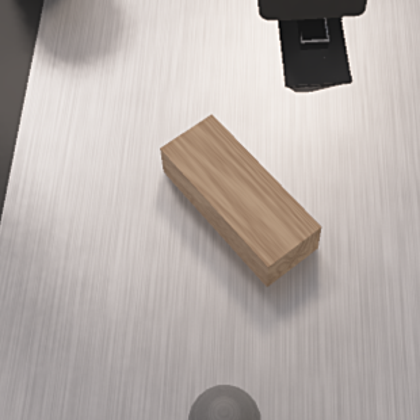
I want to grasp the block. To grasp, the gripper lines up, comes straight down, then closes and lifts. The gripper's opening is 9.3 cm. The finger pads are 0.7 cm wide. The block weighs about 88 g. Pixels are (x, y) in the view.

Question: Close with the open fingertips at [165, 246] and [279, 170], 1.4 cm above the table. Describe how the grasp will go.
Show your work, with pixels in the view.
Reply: Way in: clear.
The fingers overlap it by 1.6 cm from their tips.
Width at the pads: 4.3 cm
Once gripped, the pads press on it head-on.
Weight: about 88 g
Center of mass: [238, 197], 0.2 cm horizontally from the middle of where it's gripped
The pads can hold that.
Answer: It's held firmly, and lifts cleanly.
